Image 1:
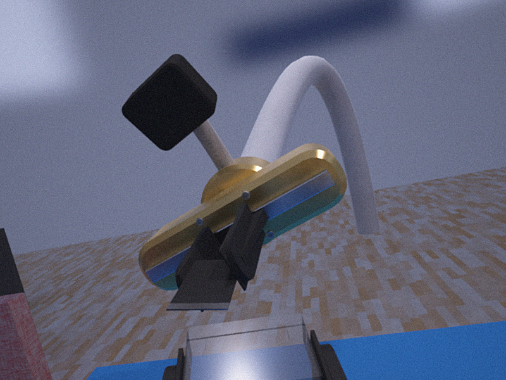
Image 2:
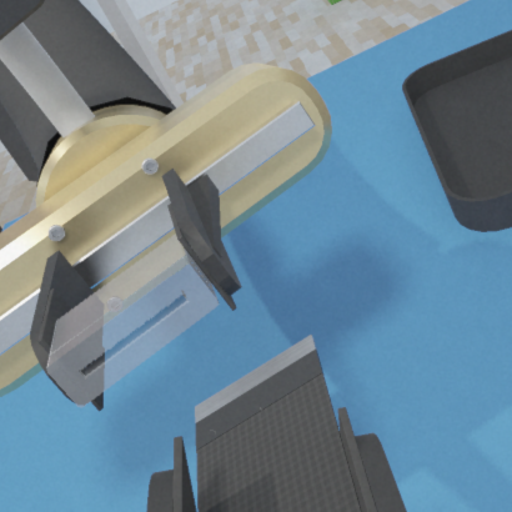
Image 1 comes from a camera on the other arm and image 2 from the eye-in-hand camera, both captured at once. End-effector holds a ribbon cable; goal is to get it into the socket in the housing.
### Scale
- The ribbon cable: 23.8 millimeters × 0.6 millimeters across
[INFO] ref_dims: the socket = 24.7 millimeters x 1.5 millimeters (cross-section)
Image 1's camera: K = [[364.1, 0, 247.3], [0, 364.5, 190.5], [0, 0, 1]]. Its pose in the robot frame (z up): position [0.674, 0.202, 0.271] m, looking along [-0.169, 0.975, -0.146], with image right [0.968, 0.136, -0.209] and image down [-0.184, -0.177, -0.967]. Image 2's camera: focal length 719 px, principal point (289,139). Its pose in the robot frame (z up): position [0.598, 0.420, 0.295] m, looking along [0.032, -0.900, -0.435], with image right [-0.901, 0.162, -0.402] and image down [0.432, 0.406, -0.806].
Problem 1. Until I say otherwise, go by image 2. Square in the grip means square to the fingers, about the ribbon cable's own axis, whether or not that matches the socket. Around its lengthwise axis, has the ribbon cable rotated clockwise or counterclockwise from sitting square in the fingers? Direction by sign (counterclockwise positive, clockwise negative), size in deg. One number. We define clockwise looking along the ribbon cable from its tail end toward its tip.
26.8

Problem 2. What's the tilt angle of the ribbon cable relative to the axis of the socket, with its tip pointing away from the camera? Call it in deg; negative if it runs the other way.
-10.6

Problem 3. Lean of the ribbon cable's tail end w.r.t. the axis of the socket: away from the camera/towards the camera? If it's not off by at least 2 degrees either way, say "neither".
away

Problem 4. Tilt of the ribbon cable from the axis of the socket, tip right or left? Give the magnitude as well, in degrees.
7.5 degrees right

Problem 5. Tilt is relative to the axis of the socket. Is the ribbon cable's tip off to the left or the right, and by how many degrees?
The right, 7.5°
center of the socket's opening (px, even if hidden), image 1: (246,334)
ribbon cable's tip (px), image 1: (196,309)
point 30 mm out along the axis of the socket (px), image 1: (239,278)
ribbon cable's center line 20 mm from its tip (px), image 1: (208,283)
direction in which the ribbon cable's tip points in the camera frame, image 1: [-0.12, 0.24, -0.96]
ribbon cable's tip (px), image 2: (253,371)
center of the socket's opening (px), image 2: (134,335)
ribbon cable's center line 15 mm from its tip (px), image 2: (262,436)
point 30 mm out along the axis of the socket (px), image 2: (139,412)
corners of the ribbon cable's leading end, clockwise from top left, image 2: (196,405), (309,335), (311,337), (198,407)
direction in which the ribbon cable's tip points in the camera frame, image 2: [-0.14, -0.35, 0.93]
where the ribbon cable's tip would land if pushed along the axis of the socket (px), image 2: (229,313)
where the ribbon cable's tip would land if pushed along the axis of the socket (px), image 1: (192,364)

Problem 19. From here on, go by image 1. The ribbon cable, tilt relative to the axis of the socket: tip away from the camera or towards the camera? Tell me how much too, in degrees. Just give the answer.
5.6 degrees towards

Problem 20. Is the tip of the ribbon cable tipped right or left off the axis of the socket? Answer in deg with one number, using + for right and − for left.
-11.8

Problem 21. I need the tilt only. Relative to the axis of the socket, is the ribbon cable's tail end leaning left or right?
right
